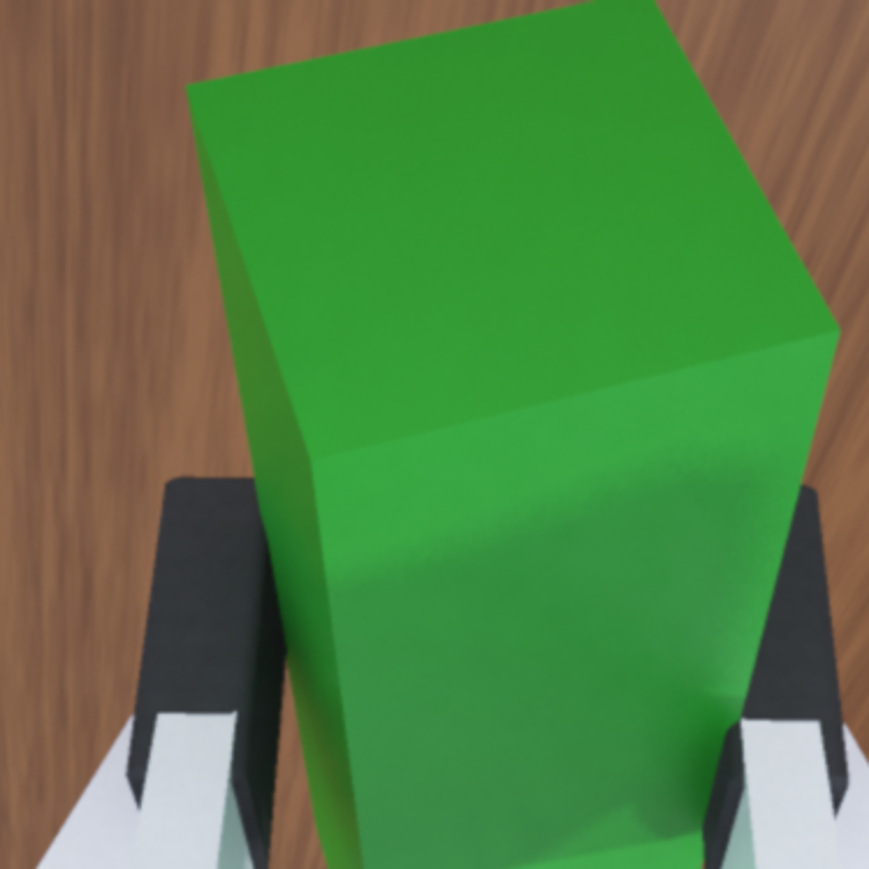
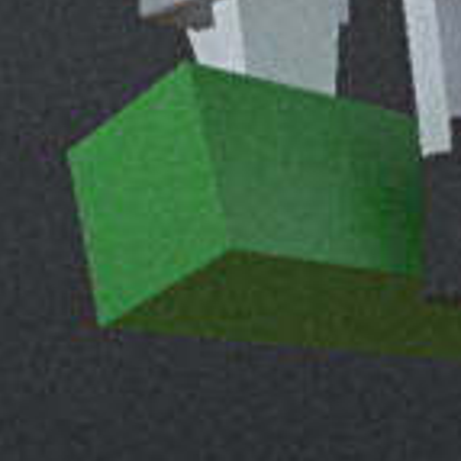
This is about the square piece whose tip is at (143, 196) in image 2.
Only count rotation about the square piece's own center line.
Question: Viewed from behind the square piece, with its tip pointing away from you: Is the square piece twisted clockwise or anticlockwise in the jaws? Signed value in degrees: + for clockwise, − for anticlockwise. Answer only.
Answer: 18
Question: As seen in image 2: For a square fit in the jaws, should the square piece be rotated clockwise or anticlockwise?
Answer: Clockwise
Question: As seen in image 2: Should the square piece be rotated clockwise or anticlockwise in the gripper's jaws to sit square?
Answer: Clockwise
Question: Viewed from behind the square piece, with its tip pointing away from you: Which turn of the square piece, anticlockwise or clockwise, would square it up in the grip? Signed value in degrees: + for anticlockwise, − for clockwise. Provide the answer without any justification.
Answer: 18
